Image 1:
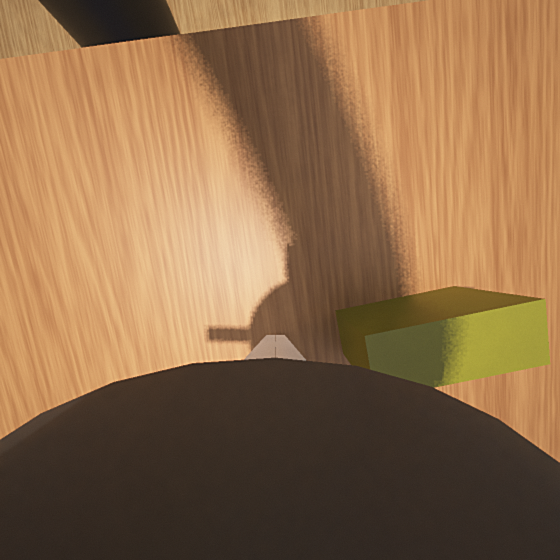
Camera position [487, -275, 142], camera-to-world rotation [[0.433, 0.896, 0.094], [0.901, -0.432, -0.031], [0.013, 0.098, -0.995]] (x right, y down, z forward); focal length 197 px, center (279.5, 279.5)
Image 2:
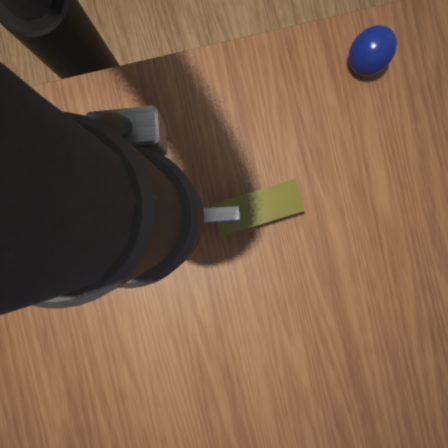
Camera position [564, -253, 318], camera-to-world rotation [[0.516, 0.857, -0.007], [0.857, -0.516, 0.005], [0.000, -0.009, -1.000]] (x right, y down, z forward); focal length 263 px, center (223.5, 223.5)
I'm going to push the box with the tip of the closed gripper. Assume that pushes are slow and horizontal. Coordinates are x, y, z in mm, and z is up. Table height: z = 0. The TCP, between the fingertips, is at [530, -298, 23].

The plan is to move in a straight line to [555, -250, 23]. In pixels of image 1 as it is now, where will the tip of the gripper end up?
[360, 341]

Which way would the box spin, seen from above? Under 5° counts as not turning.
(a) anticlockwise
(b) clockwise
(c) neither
c

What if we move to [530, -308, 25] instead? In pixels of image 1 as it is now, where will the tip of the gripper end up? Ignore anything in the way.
[259, 348]

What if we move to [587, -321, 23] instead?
[280, 429]

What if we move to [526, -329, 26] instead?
[226, 357]
